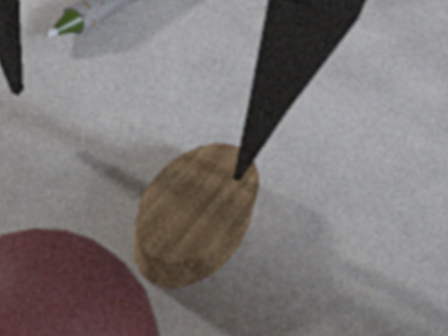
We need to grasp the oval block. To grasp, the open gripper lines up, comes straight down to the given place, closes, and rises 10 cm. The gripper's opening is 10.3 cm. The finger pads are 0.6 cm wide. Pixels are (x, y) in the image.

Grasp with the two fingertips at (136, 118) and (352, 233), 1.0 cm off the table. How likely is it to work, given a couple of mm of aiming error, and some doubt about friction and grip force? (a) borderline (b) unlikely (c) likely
a
